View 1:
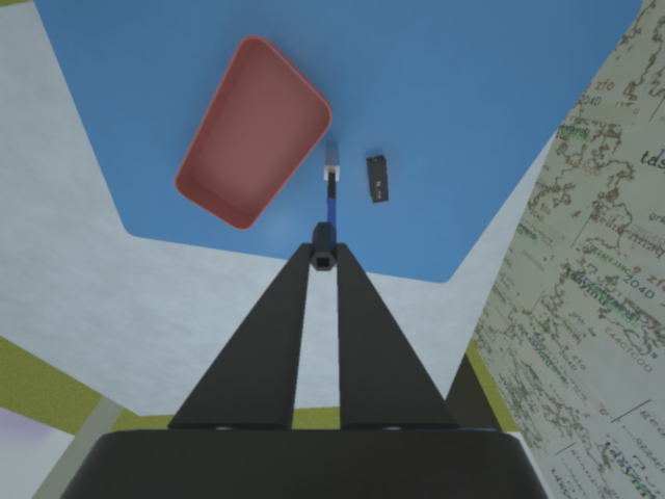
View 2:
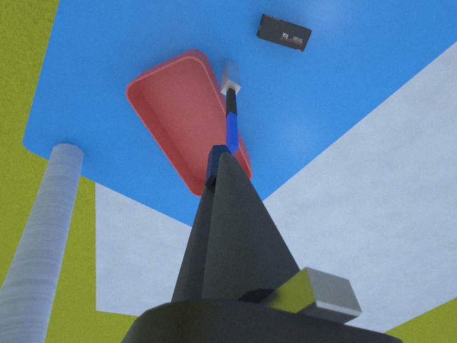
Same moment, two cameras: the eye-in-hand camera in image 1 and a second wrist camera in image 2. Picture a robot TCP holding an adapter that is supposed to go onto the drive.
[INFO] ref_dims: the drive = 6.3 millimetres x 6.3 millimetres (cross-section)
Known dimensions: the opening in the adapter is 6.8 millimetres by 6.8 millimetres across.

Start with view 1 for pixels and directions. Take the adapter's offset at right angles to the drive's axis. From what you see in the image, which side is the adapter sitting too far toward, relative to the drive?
The left
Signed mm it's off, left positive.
4 mm
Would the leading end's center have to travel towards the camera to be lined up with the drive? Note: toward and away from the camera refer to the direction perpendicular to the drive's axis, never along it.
no
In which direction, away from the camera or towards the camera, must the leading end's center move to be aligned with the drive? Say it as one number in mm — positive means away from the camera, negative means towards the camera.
6
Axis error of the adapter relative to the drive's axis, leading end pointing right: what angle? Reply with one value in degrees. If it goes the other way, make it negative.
0
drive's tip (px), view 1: (331, 236)
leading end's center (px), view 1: (324, 230)
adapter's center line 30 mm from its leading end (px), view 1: (323, 262)
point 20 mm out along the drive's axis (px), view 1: (331, 255)
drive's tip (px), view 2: (232, 149)
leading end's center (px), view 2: (220, 153)
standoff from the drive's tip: 3 mm
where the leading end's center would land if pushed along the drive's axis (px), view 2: (220, 150)
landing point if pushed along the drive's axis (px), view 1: (324, 227)
